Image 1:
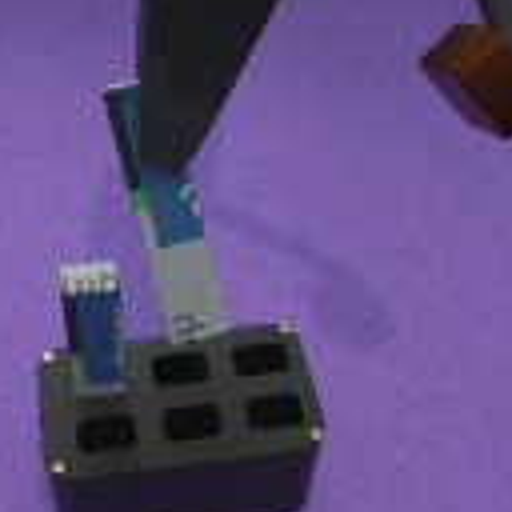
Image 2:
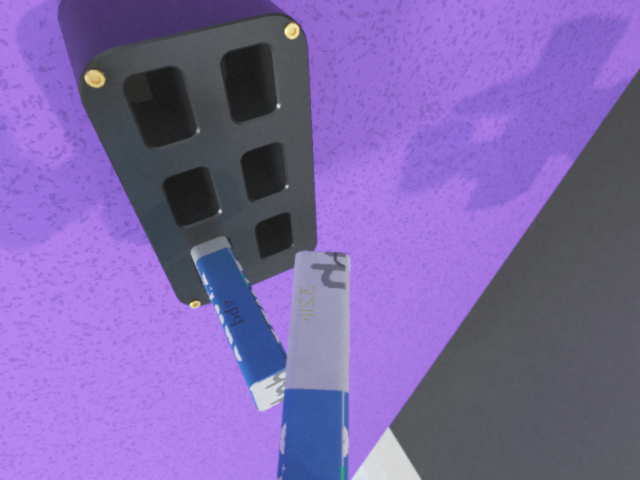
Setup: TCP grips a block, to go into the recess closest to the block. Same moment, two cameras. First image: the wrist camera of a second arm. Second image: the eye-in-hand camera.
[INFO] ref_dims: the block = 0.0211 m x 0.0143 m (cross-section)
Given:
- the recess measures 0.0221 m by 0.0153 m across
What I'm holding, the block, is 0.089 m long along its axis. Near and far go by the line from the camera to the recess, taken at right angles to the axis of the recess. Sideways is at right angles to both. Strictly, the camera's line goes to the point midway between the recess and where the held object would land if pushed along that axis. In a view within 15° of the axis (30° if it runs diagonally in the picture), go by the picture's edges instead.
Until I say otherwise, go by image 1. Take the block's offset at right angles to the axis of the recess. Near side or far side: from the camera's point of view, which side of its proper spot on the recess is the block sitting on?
Far side

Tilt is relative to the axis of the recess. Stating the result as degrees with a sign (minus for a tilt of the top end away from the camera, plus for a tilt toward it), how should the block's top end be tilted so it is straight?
+29°

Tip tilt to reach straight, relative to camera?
29° away from the camera.

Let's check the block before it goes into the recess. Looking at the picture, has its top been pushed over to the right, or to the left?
Left

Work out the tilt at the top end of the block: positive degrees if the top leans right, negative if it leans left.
-15°

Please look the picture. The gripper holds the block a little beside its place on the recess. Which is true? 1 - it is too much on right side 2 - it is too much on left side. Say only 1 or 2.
1
